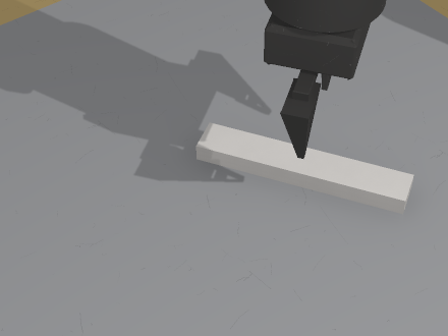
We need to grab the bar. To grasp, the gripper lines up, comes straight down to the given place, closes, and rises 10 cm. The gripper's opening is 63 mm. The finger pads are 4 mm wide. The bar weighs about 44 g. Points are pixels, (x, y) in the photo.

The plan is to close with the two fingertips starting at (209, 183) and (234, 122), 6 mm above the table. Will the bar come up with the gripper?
Yes.
